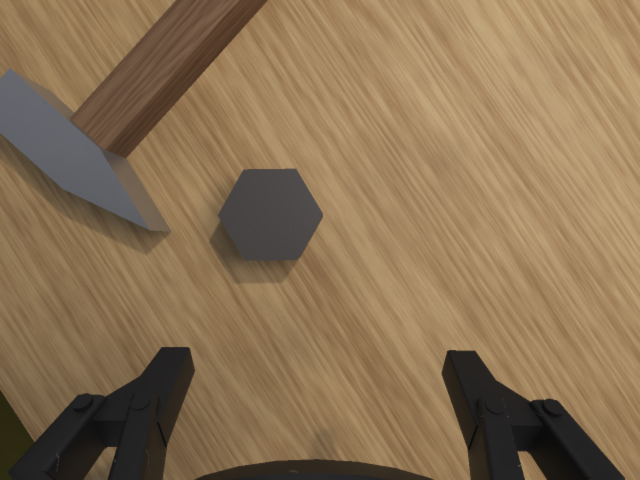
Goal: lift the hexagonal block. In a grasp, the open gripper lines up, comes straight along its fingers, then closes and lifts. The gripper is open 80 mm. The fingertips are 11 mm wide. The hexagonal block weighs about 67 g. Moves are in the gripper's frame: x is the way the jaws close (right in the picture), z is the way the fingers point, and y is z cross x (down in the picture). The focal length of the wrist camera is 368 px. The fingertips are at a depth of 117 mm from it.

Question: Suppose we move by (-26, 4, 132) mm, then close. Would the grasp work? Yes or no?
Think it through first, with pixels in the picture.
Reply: Open fingertips: (216, 202) and (342, 203)
Their height above the table: 8 mm
Way in: clear.
The fingers overlap it by 31 mm from their tips.
Width at the pads: 60 mm
Once gripped, the pads press on it about 5° from head-on.
Weight: about 67 g
Center of mass: (273, 216)
The pads can hold that.
Answer: Yes
